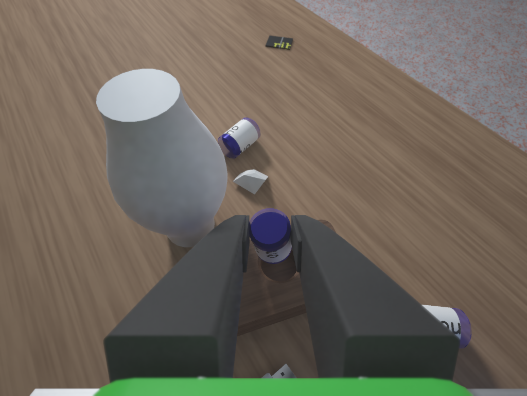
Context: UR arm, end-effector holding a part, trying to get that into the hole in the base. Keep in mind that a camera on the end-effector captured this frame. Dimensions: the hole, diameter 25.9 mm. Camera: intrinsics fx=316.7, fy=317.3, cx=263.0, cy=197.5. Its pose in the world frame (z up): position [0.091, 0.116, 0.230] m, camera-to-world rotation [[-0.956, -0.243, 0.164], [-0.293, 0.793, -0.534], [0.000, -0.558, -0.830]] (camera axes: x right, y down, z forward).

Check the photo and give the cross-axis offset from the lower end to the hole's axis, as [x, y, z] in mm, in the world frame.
[-5.7, 4.2, 0.0]
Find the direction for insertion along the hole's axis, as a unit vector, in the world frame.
[0.00, 0.00, -1.00]
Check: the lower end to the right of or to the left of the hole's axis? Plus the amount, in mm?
4.8 mm left
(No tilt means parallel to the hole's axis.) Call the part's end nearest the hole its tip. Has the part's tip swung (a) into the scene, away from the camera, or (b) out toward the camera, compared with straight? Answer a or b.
a
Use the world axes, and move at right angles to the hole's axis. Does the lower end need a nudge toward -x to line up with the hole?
yes
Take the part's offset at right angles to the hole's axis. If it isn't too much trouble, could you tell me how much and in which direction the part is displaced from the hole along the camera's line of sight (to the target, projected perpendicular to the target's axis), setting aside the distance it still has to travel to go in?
5.2 mm away from the camera
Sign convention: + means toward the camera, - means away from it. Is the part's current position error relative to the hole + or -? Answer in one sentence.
The error is -.
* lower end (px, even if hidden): (273, 246)
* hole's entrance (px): (279, 261)
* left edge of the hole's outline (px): (260, 259)
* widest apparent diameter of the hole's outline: 38 px
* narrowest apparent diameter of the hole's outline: 36 px
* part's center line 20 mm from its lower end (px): (271, 236)
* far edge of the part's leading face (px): (274, 232)
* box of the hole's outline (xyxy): [260, 244, 298, 280]
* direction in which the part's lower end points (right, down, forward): [0.10, 0.43, 0.90]
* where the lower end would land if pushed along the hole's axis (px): (273, 253)
